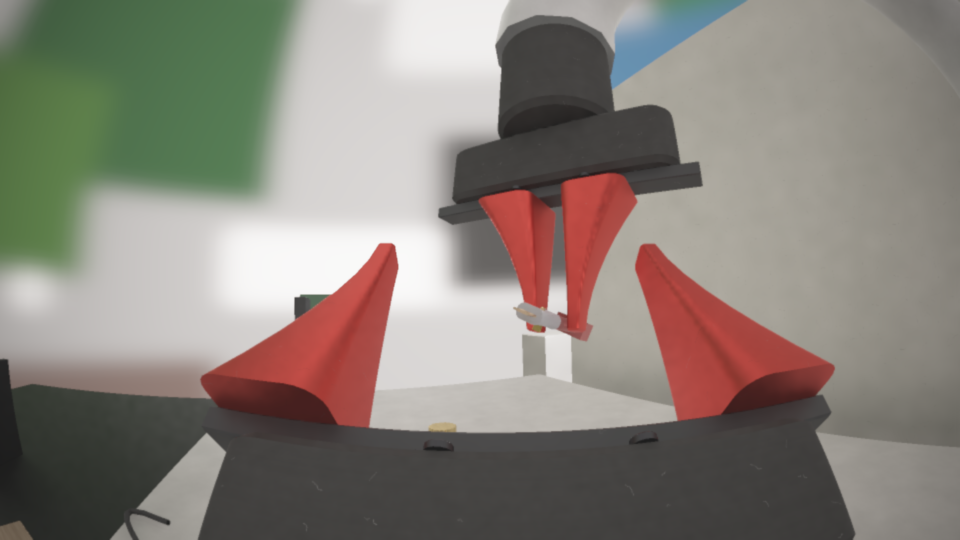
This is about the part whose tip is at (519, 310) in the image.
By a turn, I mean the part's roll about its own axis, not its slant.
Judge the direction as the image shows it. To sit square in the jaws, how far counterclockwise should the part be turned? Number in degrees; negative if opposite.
+23
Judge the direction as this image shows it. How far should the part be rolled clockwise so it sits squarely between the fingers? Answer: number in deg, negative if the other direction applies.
-23
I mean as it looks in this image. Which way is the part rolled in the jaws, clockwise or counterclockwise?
clockwise
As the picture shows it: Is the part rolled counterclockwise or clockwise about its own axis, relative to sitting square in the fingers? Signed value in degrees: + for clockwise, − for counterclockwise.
+23
